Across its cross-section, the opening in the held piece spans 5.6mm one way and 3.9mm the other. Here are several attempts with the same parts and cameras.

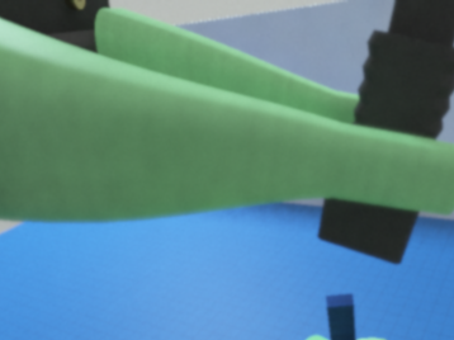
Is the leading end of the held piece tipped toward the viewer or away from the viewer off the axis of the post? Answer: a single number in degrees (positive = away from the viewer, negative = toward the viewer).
-1.6
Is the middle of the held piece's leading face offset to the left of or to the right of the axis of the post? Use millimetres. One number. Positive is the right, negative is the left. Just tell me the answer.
5.6
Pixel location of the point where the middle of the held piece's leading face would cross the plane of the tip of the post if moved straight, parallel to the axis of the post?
(367, 280)

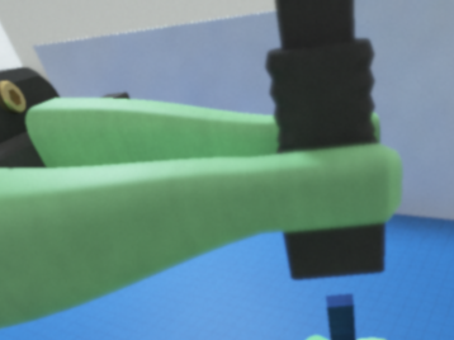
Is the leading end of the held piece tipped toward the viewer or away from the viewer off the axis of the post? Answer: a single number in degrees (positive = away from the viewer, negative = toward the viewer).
0.0
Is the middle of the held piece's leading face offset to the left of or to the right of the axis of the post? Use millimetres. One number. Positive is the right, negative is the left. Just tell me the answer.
0.0
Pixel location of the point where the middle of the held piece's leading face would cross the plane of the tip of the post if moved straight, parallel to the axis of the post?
(339, 300)

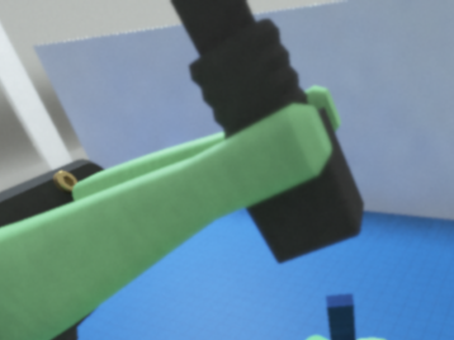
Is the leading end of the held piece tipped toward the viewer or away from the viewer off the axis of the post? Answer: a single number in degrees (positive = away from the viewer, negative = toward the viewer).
-7.1
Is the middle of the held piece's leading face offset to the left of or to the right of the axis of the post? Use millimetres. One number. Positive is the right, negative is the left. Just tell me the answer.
-2.0
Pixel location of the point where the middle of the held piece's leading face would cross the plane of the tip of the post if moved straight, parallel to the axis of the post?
(328, 291)

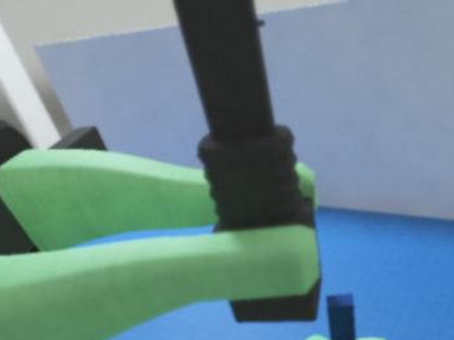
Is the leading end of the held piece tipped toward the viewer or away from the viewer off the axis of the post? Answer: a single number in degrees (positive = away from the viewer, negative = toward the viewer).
3.0
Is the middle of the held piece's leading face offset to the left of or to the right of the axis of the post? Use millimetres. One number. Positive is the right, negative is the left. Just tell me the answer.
-11.3
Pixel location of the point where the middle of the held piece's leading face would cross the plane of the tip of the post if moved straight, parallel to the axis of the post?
(281, 301)

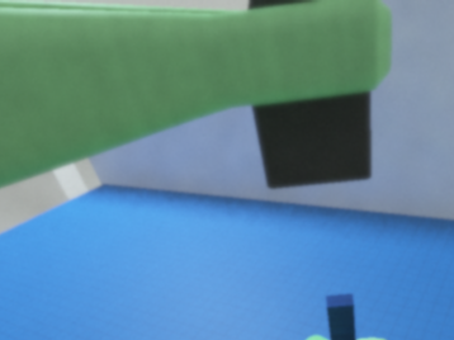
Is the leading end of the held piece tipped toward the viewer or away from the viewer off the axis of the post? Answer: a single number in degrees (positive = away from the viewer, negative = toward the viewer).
0.0
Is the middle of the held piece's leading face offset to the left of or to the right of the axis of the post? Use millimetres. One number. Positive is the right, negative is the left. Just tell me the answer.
-1.5
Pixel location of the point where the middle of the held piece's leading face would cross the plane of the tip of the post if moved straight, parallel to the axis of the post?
(331, 289)

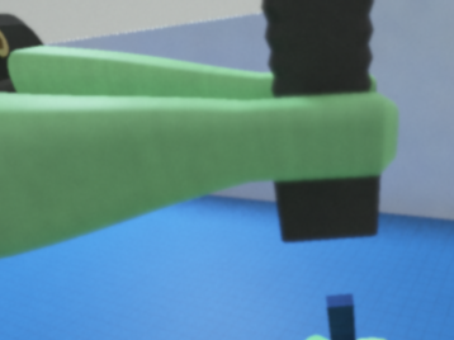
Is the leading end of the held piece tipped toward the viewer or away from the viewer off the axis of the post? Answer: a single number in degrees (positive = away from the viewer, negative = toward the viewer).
-0.2
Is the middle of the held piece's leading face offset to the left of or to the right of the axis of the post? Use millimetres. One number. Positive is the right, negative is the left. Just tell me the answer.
-1.0
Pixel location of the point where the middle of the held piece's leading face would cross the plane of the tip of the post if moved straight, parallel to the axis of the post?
(333, 292)

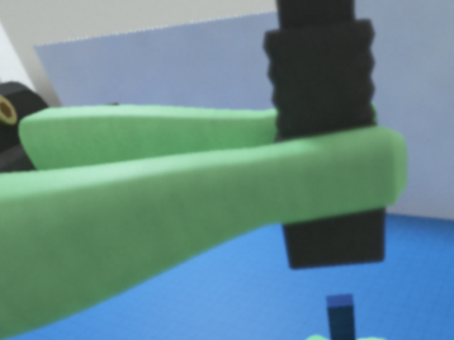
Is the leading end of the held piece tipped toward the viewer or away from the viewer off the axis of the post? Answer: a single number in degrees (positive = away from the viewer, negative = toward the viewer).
-0.1
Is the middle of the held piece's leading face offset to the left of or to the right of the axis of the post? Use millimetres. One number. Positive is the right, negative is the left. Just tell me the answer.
0.0
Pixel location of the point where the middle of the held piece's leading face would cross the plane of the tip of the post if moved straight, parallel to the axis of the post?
(339, 300)

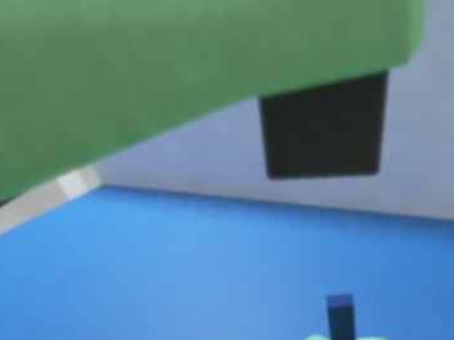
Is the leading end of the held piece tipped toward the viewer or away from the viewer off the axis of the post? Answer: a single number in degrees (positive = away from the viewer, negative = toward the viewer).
4.2
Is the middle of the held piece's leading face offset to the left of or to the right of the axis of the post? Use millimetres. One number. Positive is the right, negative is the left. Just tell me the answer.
-1.1
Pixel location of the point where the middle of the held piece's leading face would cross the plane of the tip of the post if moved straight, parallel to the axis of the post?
(334, 299)
